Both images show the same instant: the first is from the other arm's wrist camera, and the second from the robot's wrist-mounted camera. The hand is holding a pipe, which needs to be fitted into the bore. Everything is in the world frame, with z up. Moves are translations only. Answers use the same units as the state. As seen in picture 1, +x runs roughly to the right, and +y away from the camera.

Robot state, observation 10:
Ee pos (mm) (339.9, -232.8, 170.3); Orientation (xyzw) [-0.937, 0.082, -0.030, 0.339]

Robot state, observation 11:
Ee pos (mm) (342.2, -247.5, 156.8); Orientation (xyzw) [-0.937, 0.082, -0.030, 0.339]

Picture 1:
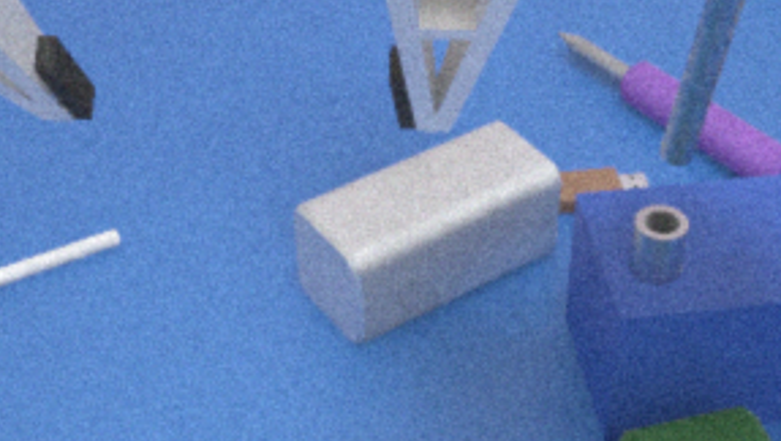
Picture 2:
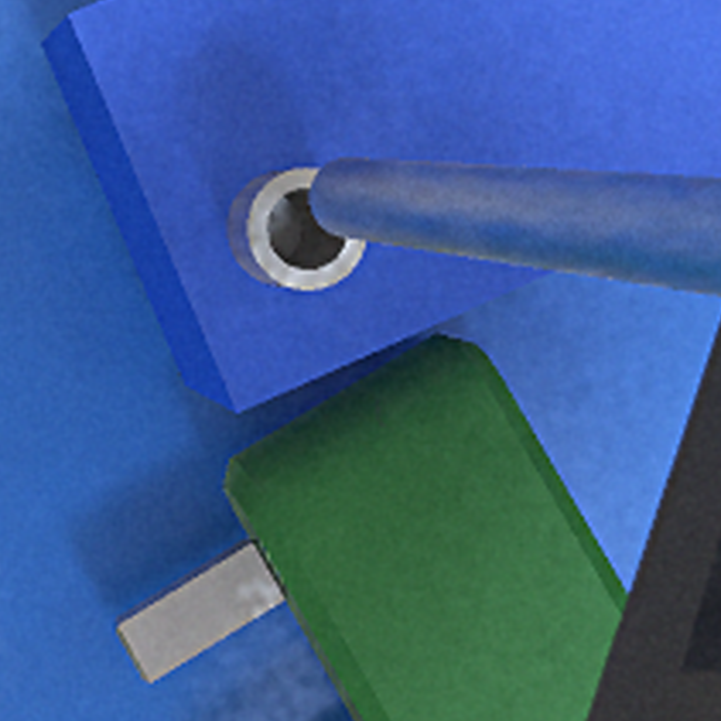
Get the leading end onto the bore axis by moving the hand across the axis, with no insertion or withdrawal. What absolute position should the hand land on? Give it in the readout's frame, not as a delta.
(341.2, -249.9, 156.8)

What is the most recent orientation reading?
[-0.937, 0.082, -0.030, 0.339]

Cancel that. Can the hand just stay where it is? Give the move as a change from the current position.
(0.0, 0.0, 0.0)
